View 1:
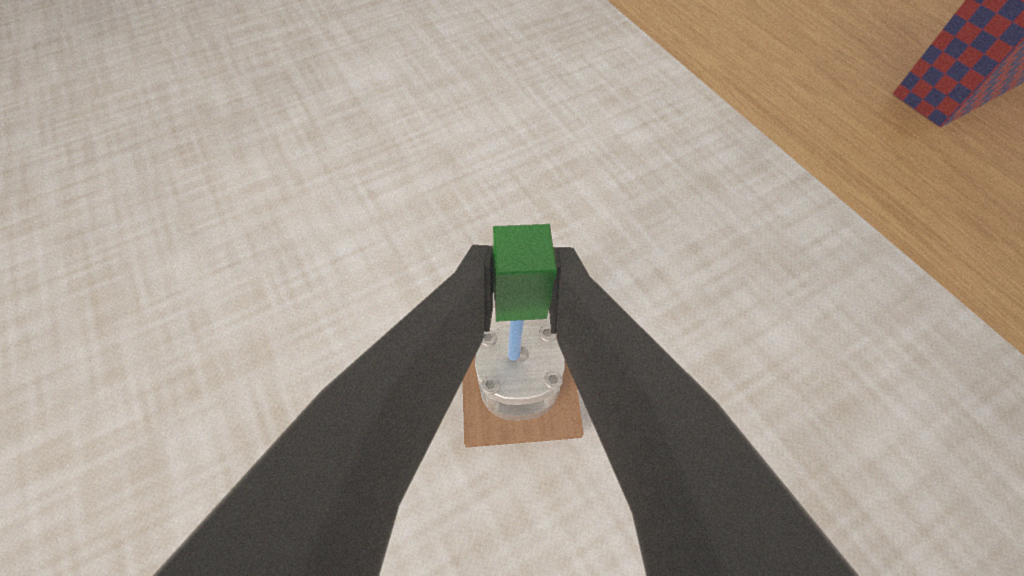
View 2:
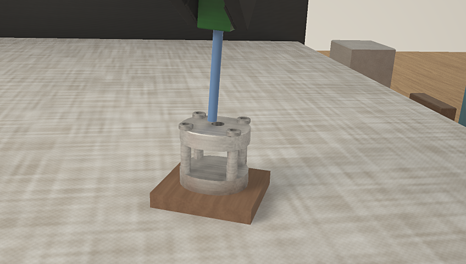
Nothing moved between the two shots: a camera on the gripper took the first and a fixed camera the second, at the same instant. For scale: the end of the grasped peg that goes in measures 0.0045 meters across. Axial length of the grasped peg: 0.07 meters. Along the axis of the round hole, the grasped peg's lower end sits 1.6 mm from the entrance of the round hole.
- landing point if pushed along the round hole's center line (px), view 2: (212, 123)
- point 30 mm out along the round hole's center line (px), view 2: (219, 61)
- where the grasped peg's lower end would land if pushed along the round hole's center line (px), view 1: (513, 356)
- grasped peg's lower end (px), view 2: (212, 120)
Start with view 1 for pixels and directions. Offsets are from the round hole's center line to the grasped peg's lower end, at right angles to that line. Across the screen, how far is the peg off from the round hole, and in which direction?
2.7 mm to the left
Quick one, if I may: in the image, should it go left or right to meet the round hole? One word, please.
right
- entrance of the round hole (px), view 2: (217, 123)
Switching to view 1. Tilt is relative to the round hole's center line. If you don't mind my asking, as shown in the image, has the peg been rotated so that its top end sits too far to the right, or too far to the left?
Its top end sits 3° too far to the right.
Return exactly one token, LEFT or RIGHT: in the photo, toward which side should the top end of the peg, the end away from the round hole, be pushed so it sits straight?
LEFT
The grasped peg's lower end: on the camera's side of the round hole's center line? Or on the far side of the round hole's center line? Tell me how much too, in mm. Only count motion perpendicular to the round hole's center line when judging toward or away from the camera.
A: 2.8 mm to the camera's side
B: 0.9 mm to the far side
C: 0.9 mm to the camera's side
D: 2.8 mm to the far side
C
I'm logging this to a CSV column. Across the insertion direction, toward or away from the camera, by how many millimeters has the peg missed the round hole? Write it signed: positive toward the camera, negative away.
0.9
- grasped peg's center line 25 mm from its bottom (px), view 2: (215, 68)
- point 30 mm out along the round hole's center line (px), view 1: (521, 318)
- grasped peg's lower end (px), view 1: (513, 354)
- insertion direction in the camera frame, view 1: [0.00, 0.50, 0.87]
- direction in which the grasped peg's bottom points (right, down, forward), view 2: [-0.08, 0.93, 0.35]
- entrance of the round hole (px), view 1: (520, 354)
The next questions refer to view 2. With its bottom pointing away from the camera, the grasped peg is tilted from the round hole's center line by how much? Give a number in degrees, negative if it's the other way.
1
